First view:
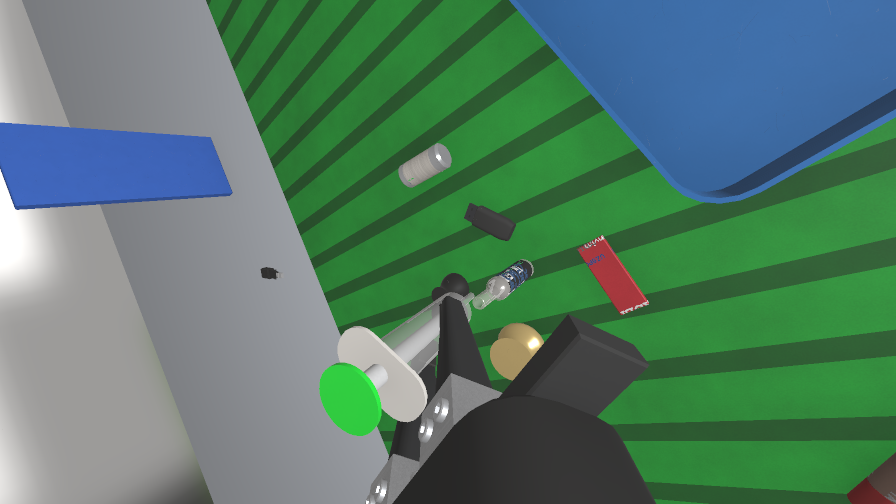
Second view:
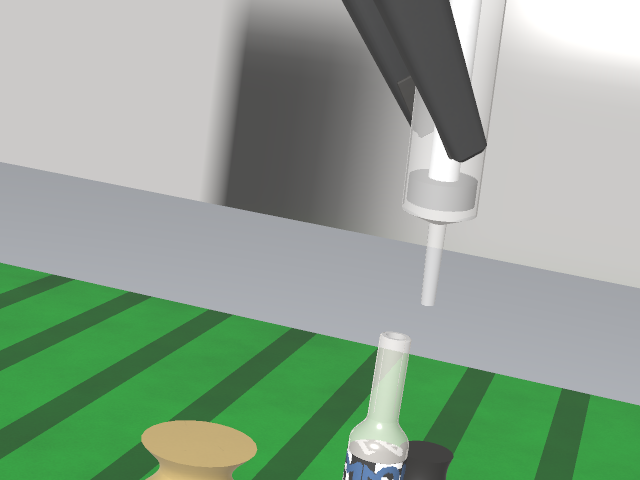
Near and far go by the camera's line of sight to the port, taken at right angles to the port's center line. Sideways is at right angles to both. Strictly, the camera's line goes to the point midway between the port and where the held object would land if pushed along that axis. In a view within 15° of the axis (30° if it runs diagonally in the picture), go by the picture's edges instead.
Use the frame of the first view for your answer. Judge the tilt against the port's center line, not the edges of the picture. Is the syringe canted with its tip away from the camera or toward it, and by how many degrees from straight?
Tip away from the camera, 5.9°
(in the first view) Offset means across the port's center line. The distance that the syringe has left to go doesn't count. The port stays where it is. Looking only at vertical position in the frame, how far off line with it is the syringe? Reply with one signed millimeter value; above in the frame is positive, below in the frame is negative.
+6 mm
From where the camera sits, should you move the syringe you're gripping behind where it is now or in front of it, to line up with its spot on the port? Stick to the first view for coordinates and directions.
Behind
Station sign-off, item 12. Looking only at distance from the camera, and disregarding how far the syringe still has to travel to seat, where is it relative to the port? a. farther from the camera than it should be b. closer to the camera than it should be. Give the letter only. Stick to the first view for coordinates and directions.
b
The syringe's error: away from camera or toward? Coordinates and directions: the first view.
Toward the camera.
